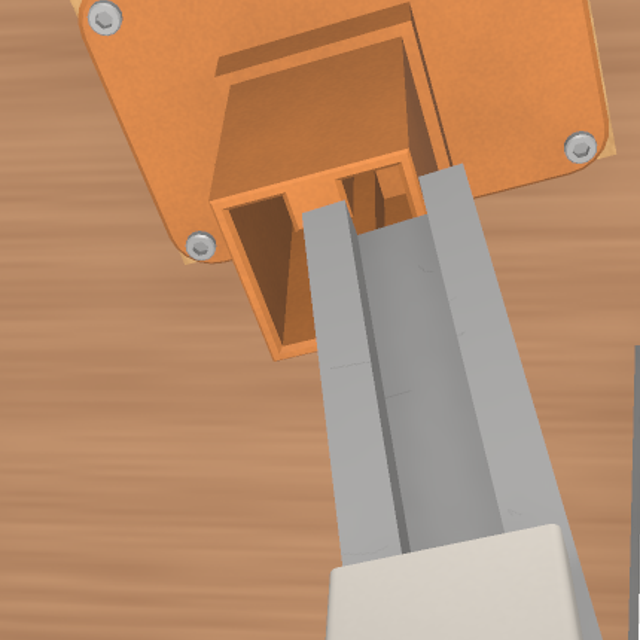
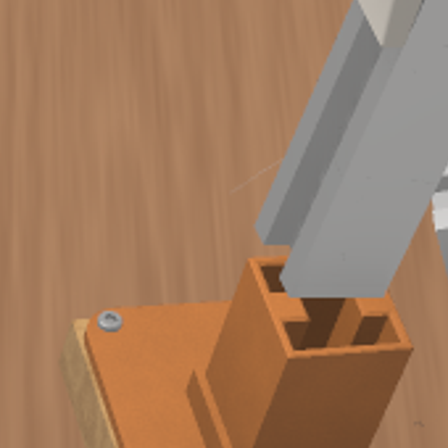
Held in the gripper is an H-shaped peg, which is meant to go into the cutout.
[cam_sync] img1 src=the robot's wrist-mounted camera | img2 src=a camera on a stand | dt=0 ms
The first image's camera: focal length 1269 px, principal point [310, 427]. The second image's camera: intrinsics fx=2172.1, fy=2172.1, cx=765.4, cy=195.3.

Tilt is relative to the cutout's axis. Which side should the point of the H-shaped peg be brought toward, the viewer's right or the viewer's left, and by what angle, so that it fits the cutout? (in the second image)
The viewer's right, 2°

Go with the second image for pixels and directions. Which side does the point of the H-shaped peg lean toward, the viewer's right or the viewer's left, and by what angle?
The viewer's left, 2°

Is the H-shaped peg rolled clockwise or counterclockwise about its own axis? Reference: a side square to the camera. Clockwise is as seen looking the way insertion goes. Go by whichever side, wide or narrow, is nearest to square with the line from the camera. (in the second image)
Counterclockwise

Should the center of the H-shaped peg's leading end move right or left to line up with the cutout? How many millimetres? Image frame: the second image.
Right, 5.6 mm

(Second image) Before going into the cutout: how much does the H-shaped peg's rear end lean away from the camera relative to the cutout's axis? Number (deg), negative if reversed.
7

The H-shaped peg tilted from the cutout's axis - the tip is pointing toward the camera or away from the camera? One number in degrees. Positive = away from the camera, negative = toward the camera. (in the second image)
-7

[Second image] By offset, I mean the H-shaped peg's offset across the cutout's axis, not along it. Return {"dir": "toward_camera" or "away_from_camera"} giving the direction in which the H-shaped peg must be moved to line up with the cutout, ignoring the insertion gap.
{"dir": "toward_camera"}
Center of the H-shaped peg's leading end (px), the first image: [402, 253]
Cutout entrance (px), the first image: [336, 263]
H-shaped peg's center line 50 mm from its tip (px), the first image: [458, 518]
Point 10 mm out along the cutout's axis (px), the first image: [335, 302]
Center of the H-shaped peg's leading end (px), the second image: [318, 262]
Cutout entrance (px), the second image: [331, 301]
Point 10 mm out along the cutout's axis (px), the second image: [344, 269]
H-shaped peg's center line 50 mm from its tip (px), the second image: [402, 81]
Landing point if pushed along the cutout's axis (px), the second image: [316, 268]
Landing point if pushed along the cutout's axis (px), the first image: [402, 245]
